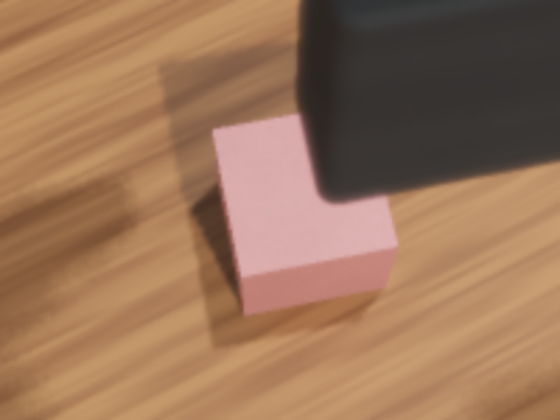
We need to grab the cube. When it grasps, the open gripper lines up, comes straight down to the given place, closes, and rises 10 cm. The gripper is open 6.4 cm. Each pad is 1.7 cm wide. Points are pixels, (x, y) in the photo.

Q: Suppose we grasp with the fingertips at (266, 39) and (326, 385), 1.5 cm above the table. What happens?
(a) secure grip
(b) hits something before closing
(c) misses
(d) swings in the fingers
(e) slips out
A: a
